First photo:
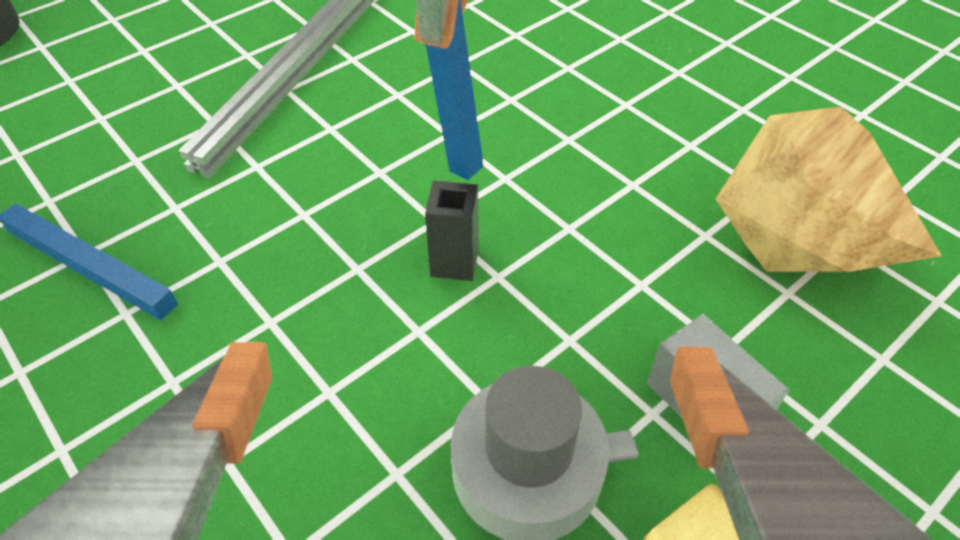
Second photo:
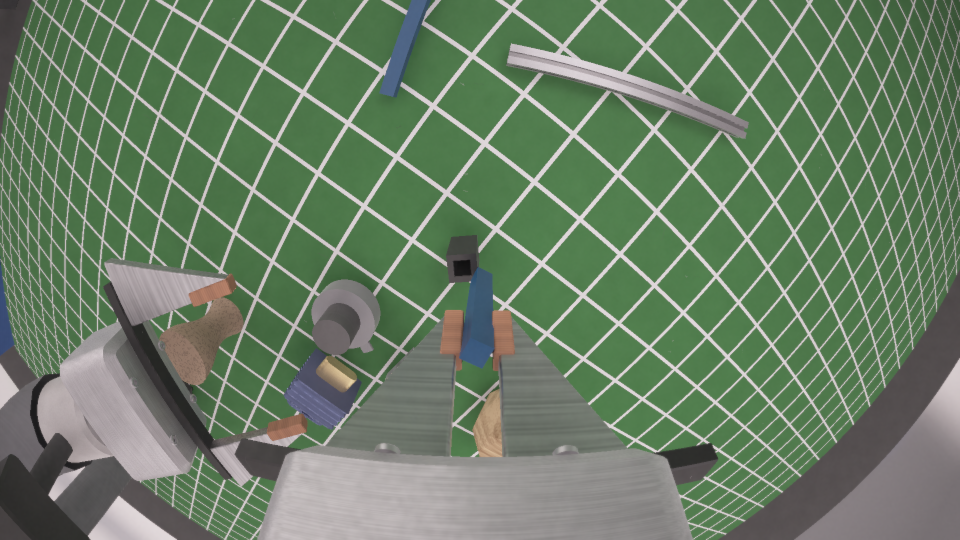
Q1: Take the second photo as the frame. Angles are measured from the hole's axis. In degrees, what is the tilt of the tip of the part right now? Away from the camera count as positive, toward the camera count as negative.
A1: +6°

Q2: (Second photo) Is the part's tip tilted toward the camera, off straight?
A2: No.

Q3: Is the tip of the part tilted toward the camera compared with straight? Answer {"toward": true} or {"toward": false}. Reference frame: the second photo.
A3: {"toward": false}

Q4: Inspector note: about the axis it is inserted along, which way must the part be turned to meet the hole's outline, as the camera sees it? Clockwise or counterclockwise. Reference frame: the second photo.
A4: counterclockwise

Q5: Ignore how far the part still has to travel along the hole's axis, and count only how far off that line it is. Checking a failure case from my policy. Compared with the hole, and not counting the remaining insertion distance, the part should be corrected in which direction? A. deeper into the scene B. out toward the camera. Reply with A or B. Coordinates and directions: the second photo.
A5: B

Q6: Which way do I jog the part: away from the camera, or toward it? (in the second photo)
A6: toward

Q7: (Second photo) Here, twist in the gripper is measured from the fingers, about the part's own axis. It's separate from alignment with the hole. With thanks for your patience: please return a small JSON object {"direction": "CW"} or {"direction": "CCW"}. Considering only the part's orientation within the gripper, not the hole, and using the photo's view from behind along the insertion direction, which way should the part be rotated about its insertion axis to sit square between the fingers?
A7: {"direction": "CCW"}

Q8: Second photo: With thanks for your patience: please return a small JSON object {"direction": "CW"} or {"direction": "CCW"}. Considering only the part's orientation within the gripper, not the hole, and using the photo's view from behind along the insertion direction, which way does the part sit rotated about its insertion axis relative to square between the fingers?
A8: {"direction": "CW"}

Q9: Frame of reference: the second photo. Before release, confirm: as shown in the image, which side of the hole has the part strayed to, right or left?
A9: Right
